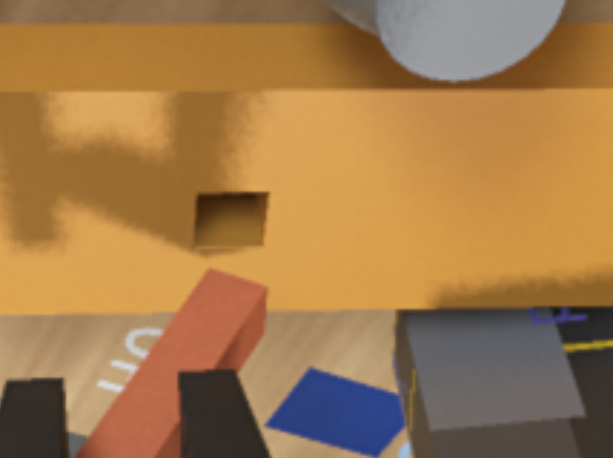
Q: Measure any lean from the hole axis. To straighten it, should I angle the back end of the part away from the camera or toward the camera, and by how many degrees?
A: Away from the camera, 5 degrees

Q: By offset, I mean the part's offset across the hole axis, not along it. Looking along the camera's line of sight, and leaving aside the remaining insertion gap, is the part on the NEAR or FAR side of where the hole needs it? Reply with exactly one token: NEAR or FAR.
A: FAR

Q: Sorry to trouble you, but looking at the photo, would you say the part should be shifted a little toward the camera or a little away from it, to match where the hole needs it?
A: toward

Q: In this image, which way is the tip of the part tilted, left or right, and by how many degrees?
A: Right, 29 degrees
